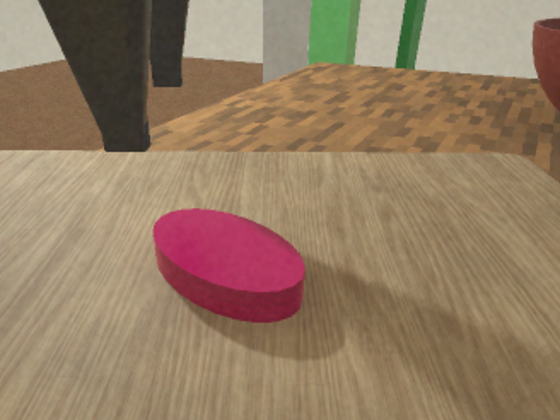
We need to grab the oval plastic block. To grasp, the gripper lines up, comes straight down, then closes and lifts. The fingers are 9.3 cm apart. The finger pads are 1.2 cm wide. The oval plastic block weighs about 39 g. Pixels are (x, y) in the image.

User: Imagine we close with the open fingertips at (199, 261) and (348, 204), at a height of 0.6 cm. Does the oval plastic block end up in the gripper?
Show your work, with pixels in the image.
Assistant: Way in: a finger hits the oval plastic block at (189, 240).
Answer: No
